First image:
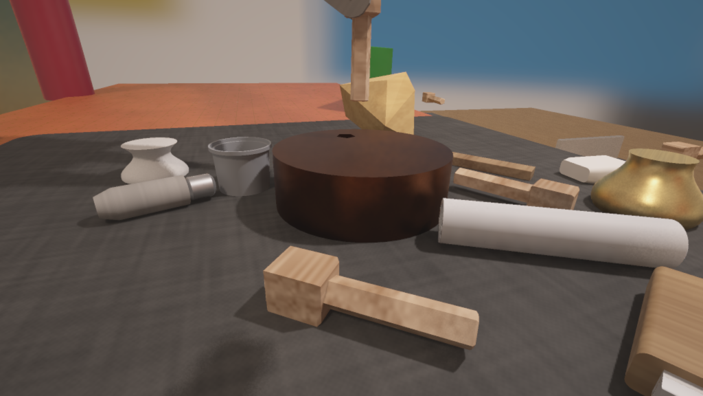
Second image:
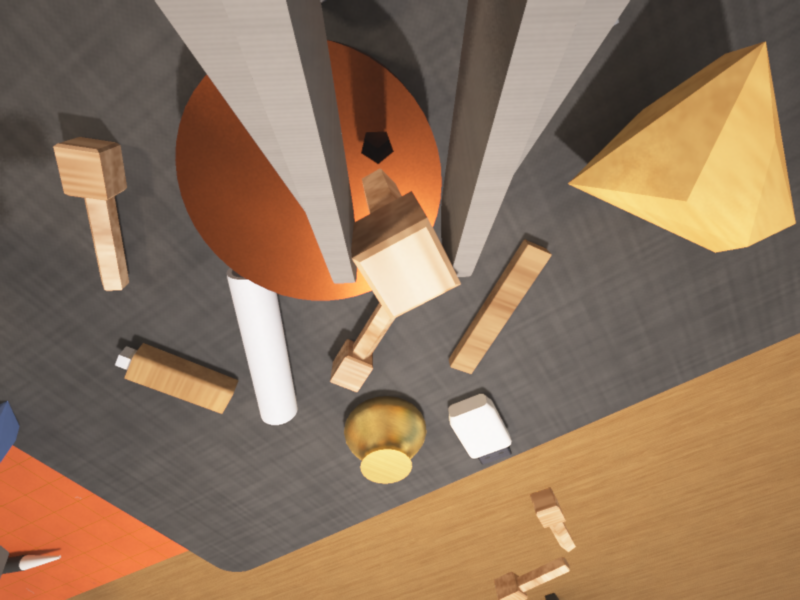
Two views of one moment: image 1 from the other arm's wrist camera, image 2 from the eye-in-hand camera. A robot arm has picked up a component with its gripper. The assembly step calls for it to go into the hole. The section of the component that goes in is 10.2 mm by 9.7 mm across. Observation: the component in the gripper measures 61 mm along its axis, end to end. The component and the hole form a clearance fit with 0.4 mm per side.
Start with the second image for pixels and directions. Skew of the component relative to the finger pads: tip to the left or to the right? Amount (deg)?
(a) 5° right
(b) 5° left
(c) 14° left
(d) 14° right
b

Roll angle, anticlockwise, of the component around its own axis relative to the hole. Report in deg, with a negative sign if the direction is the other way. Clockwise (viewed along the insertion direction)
25

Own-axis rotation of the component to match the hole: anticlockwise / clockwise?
clockwise

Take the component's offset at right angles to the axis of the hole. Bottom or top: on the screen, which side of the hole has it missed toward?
bottom

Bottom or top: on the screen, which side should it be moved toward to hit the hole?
top

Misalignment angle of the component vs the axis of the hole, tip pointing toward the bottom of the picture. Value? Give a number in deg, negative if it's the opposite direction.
1
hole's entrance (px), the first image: [345, 135]
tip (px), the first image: [359, 101]
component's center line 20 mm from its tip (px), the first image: [360, 62]
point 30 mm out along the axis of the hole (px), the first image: [346, 81]
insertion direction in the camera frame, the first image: [-0.02, 0.92, 0.40]
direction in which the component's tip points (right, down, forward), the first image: [-0.02, 0.95, 0.31]
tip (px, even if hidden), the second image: [377, 185]
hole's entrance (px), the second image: [377, 146]
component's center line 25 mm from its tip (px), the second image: [386, 211]
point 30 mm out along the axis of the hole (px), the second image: [377, 169]
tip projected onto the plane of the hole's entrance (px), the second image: [377, 169]
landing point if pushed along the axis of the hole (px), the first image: [358, 136]
